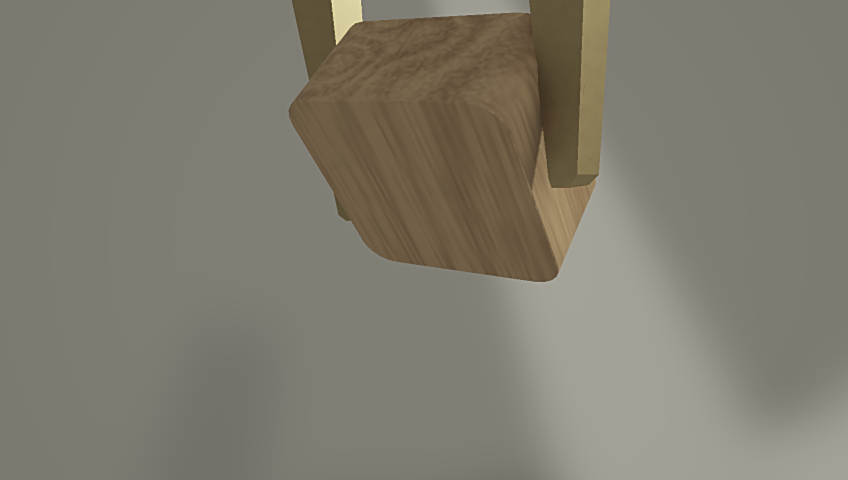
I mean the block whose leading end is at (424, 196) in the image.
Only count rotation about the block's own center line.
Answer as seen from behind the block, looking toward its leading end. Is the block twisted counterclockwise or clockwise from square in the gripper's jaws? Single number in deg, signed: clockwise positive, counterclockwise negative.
-18
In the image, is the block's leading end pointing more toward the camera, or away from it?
toward
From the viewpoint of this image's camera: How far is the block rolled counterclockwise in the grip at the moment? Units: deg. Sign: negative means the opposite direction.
-18
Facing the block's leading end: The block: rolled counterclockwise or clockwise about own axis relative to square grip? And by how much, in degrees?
18° clockwise
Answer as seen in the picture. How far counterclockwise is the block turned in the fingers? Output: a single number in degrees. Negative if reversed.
-18
